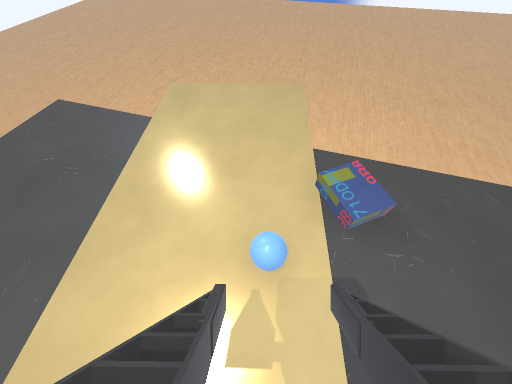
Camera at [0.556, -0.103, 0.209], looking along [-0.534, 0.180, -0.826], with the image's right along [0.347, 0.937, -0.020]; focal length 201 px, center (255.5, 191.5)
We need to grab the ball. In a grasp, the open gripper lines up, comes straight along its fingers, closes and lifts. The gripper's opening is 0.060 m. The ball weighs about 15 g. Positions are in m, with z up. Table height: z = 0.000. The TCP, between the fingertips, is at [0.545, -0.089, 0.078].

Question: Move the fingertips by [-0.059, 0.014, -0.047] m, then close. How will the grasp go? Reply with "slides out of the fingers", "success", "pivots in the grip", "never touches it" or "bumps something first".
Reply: slides out of the fingers
